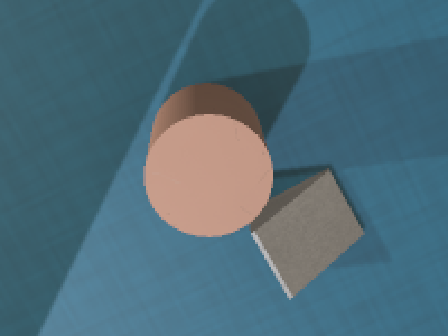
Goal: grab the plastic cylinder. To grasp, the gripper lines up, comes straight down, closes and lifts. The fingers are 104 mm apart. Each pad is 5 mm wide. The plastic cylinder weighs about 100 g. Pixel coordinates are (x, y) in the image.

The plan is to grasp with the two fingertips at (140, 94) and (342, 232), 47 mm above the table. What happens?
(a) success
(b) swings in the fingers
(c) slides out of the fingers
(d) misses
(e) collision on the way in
a
